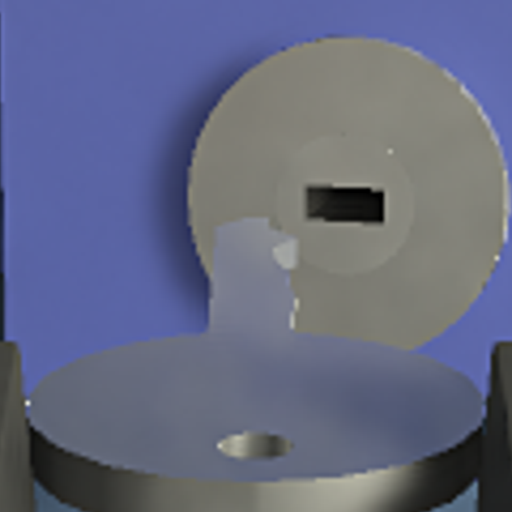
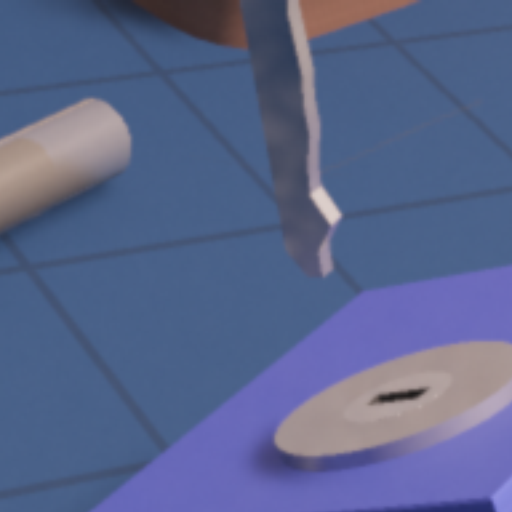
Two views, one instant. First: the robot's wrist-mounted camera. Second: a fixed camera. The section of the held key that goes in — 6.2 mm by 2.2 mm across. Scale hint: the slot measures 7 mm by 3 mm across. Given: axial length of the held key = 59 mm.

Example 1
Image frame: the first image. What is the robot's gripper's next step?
Swing the held key's rear end 13° left and 4° up in the image, pivoting on its tip. Shift the held key 0.42 cm right. Then push it straight in.
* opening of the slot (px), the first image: (344, 204)
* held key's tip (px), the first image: (255, 231)
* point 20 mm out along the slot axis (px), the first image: (295, 244)
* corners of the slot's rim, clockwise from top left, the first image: (305, 185), (385, 189), (383, 224), (304, 219)
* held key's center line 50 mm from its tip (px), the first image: (255, 451)
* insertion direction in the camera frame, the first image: [0.23, -0.31, 0.92]
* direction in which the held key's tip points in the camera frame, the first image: [0.00, -0.38, 0.92]
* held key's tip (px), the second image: (320, 272)
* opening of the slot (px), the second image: (397, 396)
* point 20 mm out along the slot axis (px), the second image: (338, 226)
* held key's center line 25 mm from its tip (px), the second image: (281, 51)
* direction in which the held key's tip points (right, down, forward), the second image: [0.23, 0.81, 0.53]
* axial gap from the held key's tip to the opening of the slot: 1.53 cm
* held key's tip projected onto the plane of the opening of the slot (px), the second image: (365, 401)
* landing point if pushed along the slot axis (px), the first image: (296, 202)
